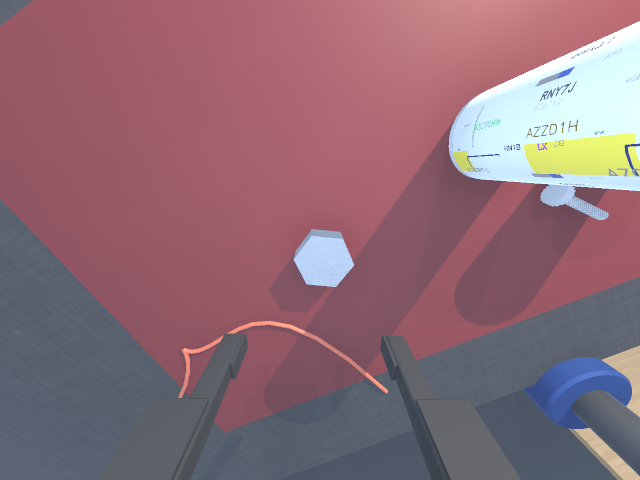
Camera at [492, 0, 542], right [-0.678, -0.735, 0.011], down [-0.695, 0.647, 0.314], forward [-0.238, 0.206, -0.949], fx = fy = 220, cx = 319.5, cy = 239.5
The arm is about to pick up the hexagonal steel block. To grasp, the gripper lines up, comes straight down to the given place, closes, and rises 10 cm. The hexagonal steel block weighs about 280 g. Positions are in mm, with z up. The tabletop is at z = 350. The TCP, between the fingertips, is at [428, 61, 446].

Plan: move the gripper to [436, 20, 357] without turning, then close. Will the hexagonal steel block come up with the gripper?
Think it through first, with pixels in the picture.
Open fingertips: [302, 232] and [384, 233]
Their height above the table: 7 mm
Way in: clear.
The fingers overlap it by 14 mm from their tips.
They only catch its edge, so the first finger pushes it aside.
Answer: No.

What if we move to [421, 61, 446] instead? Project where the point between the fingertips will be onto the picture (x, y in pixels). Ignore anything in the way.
[322, 347]

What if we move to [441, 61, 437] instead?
[298, 315]

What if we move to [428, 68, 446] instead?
[305, 347]

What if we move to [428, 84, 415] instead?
[291, 324]
